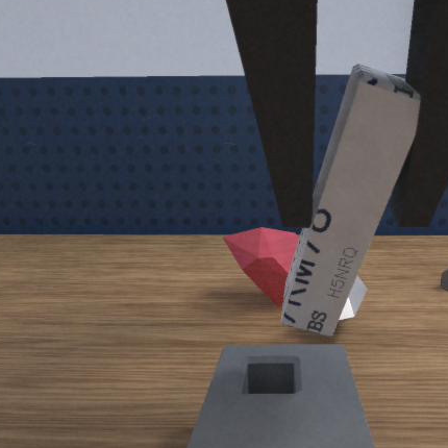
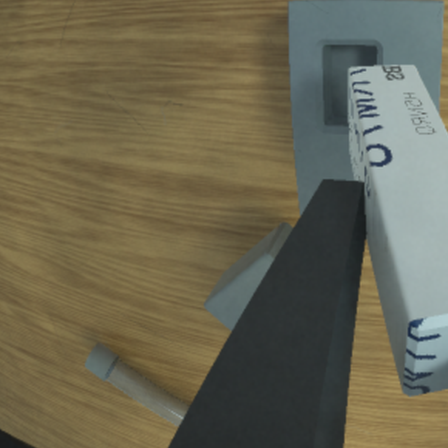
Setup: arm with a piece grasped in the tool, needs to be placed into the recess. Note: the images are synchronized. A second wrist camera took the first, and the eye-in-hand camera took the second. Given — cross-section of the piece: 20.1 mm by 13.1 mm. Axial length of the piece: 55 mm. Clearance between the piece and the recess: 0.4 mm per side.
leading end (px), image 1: [306, 309]
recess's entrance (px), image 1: [269, 373]
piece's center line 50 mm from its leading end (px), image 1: [378, 108]
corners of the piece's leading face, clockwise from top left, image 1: [287, 285], [327, 296], [328, 336], [282, 325]
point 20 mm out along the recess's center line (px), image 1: [267, 302]
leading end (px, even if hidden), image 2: [379, 107]
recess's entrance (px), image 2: [348, 87]
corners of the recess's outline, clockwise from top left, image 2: [320, 45], [376, 46], [376, 129], [322, 127]
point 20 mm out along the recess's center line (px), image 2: [329, 108]
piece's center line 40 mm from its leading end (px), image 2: [427, 261]
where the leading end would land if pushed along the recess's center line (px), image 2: [388, 89]
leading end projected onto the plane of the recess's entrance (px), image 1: [306, 373]

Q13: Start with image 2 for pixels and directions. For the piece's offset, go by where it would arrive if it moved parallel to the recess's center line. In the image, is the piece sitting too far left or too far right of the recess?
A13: Right

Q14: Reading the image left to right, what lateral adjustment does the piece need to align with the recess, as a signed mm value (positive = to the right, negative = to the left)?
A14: -10.0 mm

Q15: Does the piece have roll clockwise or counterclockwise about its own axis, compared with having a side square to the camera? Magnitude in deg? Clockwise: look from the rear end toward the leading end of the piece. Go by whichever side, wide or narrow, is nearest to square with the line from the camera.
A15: clockwise, 15.6°

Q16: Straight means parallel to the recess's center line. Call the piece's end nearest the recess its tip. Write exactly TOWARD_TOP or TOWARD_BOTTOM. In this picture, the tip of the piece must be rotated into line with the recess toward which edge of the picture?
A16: TOWARD_BOTTOM

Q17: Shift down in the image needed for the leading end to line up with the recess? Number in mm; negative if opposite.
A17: -0.5

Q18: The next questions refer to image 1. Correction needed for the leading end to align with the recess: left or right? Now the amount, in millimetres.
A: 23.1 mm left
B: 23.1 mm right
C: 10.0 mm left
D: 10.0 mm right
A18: C

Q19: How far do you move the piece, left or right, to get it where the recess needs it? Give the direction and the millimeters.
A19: 10.0 mm left
